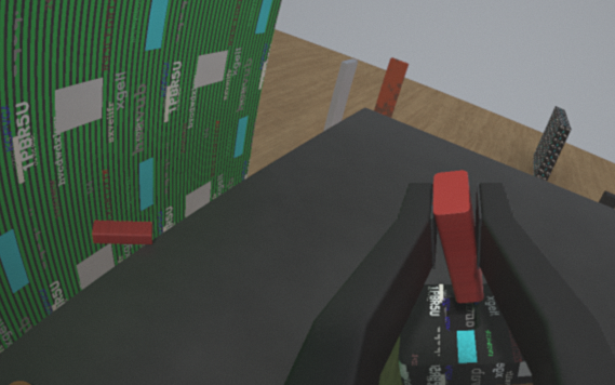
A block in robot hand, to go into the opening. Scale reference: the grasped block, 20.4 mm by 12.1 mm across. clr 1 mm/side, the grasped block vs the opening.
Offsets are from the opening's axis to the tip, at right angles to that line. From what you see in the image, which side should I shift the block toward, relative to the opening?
The left
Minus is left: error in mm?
3 mm
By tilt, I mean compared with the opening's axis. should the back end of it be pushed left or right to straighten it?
right
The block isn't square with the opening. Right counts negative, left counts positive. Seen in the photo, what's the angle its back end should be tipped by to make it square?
-7°
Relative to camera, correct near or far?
Near
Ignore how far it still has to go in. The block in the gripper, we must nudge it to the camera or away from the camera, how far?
To the camera, 3 mm.
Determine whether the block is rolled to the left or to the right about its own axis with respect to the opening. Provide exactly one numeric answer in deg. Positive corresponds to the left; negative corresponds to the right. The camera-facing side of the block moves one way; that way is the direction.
2
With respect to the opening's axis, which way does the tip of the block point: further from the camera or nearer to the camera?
Further
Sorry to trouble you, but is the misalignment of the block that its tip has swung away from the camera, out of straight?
Yes
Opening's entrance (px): (460, 311)
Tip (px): (468, 282)
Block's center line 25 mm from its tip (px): (462, 249)
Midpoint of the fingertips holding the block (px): (456, 208)
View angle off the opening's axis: 45°
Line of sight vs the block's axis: 33°
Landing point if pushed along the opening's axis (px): (468, 307)
